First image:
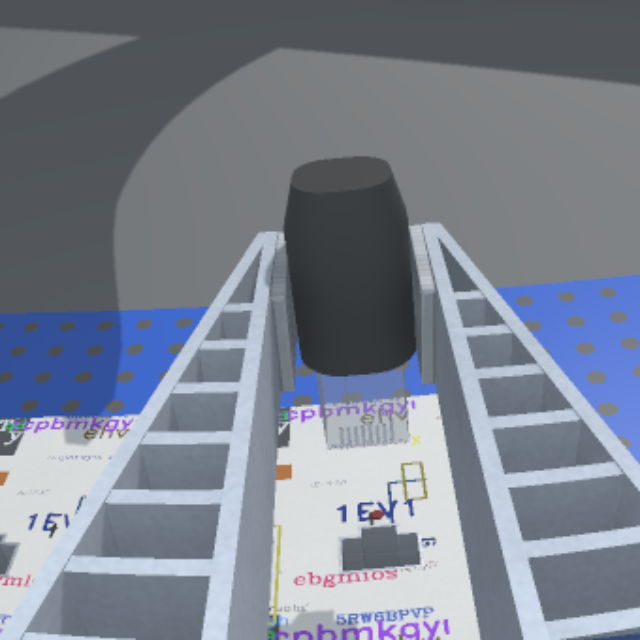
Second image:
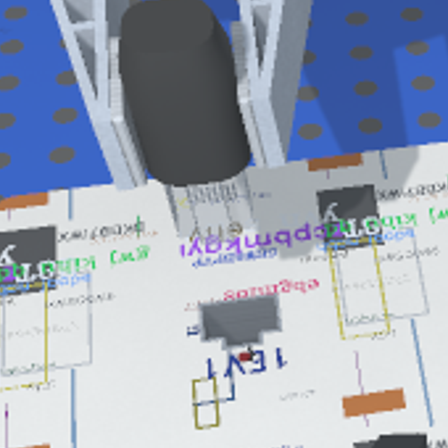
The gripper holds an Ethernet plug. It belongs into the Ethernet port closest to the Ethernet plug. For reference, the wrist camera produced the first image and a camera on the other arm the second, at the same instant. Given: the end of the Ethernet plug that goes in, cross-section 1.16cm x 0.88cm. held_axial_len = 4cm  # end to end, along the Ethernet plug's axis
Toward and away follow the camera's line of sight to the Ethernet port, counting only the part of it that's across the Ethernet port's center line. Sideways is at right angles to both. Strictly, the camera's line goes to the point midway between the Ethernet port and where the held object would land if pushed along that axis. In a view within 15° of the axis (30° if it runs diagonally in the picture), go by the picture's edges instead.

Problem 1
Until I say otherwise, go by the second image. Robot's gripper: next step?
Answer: It's lined up and straight, so slide it straight in.
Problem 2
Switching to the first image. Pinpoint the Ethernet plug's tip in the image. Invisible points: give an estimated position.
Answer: (367, 433)
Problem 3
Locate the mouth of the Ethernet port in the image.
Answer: (380, 552)
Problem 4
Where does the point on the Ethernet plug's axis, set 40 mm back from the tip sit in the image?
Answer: (341, 174)
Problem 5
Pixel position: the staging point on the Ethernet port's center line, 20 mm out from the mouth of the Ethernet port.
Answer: (370, 461)
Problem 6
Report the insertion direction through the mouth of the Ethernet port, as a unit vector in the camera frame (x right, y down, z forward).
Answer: [0.08, 0.94, 0.34]
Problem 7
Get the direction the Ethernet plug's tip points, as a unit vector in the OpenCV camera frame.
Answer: [0.08, 0.94, 0.34]
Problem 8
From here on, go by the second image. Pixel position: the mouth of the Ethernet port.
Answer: (240, 317)
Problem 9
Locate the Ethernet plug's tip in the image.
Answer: (215, 218)
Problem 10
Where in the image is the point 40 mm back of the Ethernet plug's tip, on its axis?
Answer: (167, 24)
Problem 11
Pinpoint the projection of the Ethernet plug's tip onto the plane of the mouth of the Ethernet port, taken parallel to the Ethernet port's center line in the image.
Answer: (240, 317)
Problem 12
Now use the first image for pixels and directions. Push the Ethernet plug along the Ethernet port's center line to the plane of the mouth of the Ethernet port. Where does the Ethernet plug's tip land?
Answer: (380, 552)
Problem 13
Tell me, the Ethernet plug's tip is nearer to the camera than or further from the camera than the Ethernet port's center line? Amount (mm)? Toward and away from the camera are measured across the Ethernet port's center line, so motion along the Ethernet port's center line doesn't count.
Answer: Nearer, 0.1 mm
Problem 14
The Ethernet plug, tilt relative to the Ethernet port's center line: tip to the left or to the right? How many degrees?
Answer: 0°
